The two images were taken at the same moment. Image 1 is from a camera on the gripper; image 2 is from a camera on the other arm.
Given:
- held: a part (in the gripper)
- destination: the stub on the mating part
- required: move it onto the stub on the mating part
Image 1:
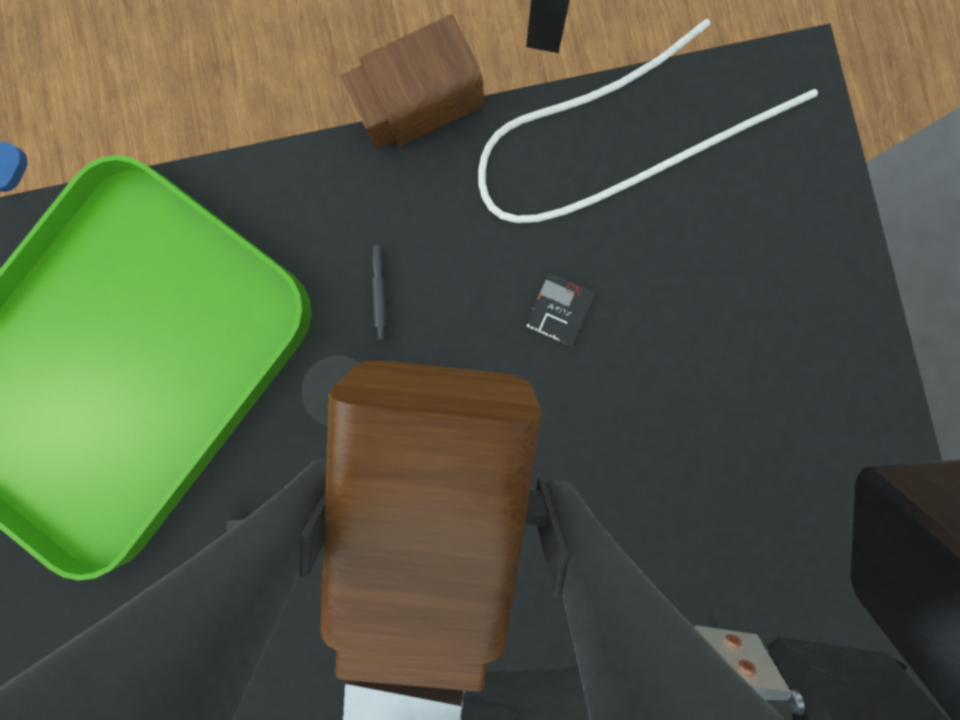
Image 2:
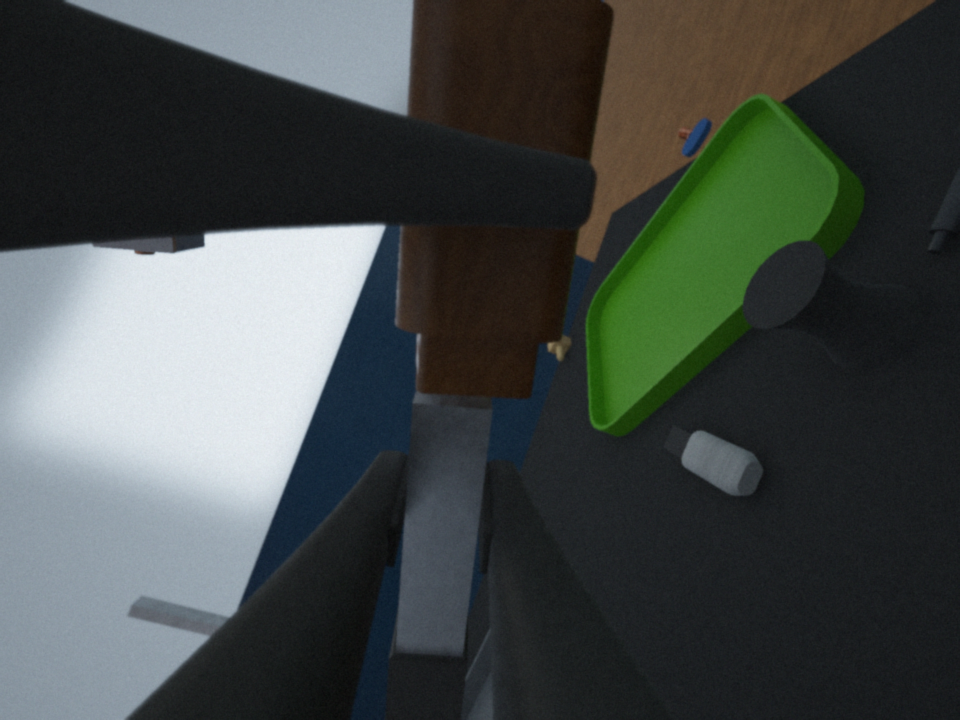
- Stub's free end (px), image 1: [411, 664]
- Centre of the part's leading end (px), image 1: [415, 643]
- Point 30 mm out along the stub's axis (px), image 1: [422, 548]
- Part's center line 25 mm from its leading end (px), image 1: [425, 548]
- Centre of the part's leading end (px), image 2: [467, 369]
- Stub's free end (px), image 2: [455, 383]
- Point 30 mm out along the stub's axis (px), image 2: [468, 239]
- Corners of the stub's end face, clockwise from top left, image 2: [425, 362], [488, 368], [492, 410], [412, 402]
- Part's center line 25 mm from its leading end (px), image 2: [479, 248]
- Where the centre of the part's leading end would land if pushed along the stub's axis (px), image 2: [465, 384]
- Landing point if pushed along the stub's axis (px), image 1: [414, 656]
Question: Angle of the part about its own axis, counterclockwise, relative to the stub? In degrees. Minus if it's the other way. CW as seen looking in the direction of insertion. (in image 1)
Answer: 6.1
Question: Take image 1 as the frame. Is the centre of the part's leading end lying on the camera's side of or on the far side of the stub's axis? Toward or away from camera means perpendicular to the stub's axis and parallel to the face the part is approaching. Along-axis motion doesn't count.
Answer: Far side
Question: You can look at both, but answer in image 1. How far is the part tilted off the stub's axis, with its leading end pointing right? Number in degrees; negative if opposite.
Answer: 0.0
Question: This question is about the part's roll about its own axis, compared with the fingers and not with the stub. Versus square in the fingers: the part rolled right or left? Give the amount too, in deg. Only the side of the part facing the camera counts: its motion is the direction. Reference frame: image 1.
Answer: 1.3 deg left
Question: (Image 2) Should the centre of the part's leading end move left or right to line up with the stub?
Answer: Left
